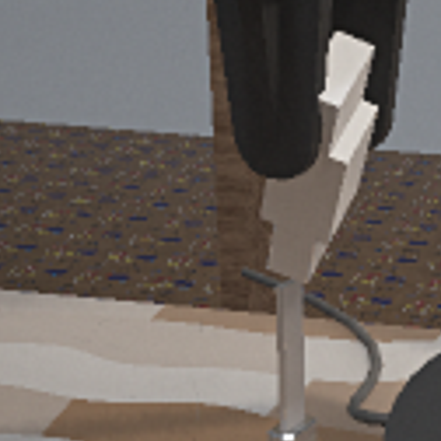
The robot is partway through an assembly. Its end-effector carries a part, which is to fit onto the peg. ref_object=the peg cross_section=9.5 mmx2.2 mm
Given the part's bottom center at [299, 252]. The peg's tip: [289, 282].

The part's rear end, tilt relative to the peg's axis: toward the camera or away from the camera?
Toward
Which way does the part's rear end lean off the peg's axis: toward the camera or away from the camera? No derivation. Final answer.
Toward
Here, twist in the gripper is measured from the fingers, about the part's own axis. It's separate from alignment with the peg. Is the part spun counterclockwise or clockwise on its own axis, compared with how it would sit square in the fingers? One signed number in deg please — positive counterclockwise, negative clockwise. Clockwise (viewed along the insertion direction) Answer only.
18
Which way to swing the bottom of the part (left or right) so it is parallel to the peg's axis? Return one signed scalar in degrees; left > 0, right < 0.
-8
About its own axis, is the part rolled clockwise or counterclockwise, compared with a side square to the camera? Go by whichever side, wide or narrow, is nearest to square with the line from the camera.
Clockwise
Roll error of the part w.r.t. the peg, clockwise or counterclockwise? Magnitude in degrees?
Counterclockwise, 12°
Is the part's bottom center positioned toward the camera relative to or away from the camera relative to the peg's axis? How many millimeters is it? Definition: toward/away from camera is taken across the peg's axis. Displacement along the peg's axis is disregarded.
Unclear from this view: somewhere between 1.0 mm toward and 11.0 mm away. I'd look again from closer, or from another side.
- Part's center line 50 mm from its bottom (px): [328, 115]
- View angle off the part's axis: 39°
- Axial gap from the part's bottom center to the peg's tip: 6.7 mm
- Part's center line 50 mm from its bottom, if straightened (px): [295, 56]
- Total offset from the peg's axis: 5.4 mm
